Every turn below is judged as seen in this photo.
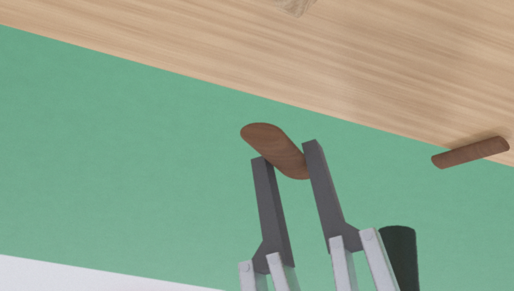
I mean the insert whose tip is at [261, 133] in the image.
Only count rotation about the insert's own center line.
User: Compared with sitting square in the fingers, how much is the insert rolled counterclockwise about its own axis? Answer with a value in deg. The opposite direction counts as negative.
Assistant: -26
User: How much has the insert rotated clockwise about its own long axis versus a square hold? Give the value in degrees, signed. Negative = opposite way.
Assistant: 26
